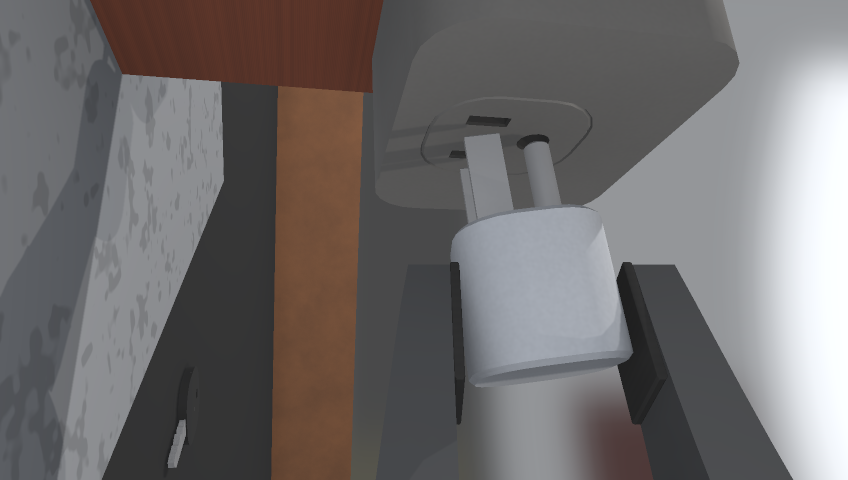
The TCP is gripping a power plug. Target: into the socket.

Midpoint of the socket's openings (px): (504, 140)
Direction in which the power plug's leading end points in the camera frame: [-0.13, -0.94, 0.32]
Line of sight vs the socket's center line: 61°
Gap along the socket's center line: 2.3 mm
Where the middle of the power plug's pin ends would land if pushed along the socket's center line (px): (503, 138)
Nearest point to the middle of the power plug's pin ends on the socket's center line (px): (505, 151)
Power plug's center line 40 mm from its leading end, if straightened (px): (527, 362)
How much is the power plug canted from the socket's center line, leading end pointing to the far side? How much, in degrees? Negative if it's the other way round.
-1
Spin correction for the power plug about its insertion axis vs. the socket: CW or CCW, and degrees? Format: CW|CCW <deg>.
CW 12
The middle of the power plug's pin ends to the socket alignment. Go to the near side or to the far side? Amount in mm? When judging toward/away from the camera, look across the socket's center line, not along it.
Far side, 0.9 mm
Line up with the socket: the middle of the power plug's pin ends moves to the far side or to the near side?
Far side
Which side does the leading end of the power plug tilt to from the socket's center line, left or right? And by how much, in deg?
Left, 4°
